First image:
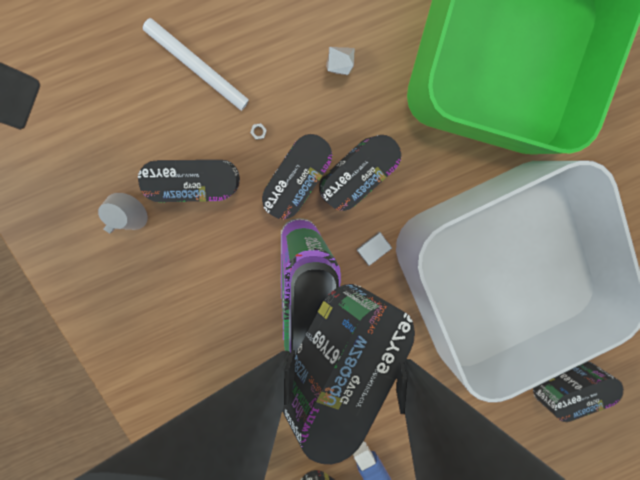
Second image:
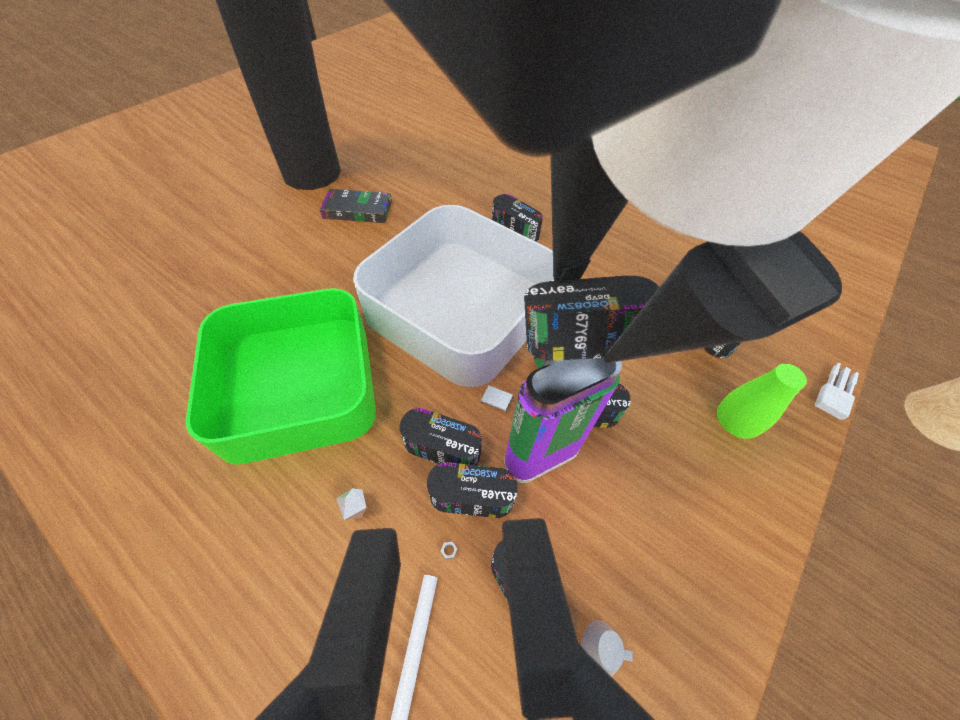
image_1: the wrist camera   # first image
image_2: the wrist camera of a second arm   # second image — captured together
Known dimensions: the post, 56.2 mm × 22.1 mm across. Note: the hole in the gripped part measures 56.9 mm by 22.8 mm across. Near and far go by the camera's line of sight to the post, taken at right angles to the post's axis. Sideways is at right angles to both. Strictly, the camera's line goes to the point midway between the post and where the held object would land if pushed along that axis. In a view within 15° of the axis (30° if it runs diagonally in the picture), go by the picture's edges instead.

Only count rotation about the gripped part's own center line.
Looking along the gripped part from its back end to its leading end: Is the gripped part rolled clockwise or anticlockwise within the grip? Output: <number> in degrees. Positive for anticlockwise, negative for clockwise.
-29
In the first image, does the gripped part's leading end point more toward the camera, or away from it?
Away
